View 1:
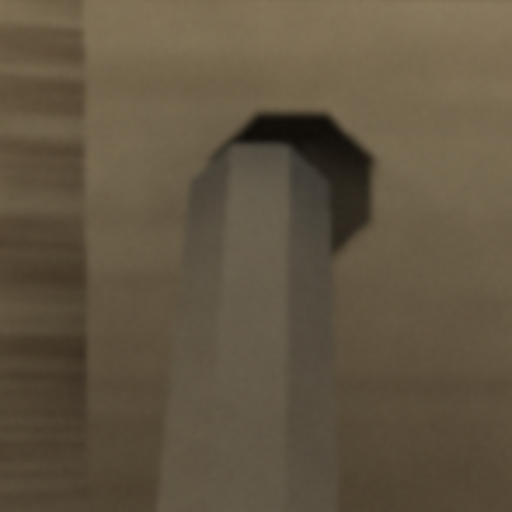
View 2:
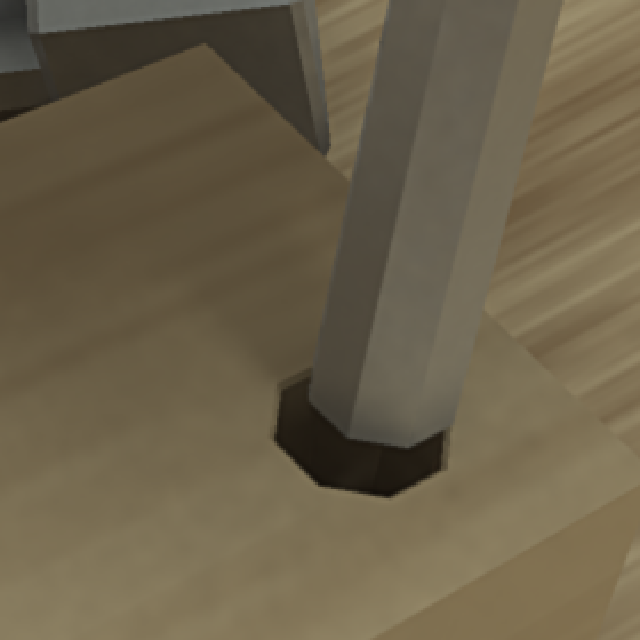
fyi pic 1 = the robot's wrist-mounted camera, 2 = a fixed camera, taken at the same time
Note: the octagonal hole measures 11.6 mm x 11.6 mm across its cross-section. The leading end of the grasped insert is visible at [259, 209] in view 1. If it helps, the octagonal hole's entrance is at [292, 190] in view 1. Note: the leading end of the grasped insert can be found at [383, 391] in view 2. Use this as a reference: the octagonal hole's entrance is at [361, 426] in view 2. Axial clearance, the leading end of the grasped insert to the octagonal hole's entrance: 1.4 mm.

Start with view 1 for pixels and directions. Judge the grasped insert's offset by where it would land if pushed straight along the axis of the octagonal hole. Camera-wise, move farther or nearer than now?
Nearer
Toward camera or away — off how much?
1 mm away from the camera.
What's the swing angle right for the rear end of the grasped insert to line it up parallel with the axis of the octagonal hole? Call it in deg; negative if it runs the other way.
1.0
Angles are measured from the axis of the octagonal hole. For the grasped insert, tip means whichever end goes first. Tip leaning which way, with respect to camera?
Toward the camera.
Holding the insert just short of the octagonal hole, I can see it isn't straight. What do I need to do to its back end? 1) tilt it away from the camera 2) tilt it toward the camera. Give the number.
2
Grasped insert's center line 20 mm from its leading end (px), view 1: [254, 335]
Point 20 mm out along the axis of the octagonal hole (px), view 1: [296, 303]
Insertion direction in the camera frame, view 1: [-0.01, -0.25, 0.97]
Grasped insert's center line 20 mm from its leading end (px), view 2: [433, 175]
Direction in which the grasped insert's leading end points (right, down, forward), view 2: [-0.25, 0.70, 0.67]
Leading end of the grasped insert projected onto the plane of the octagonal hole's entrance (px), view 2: [379, 404]
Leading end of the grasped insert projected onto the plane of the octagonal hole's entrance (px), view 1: [259, 202]
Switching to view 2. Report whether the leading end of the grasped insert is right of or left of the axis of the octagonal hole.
Right
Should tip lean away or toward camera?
away
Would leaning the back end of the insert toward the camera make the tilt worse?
No
